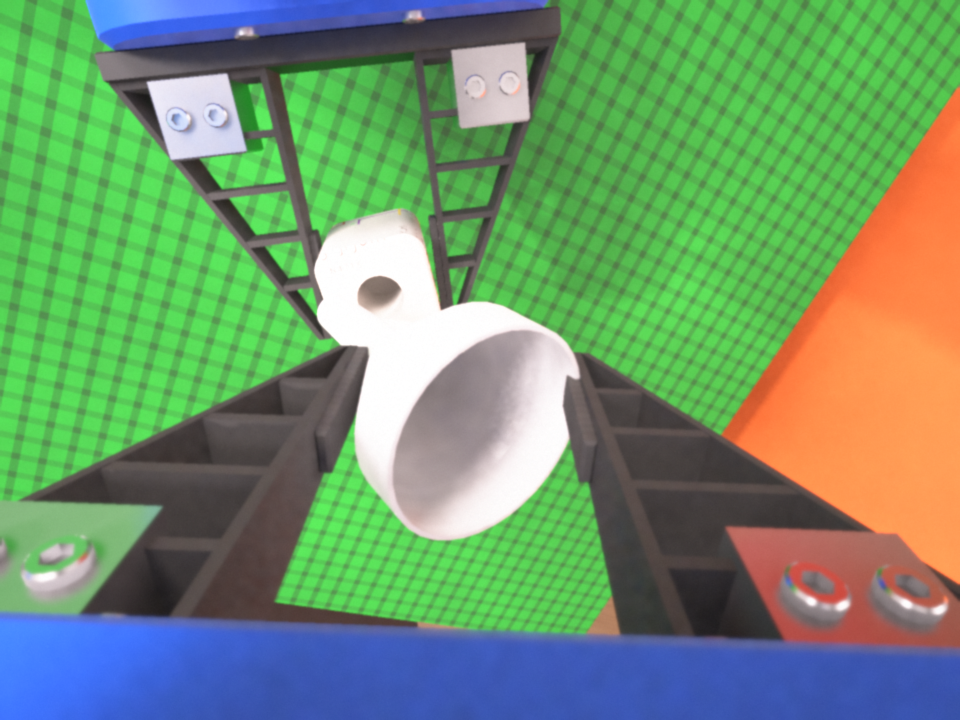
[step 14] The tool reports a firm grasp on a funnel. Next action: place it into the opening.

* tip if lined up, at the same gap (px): (379, 314)
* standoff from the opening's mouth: 10.9 mm
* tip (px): (335, 312)
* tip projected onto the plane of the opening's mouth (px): (339, 295)
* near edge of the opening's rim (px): (383, 275)
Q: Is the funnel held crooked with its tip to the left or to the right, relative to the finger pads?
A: left
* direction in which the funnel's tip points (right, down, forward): [-0.60, -0.39, 0.70]
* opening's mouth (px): (380, 297)
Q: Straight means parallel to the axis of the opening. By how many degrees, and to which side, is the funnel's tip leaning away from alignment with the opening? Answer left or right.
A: 28 degrees, left
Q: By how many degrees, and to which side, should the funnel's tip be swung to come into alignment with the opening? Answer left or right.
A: 28 degrees, right
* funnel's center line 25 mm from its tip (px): (387, 353)
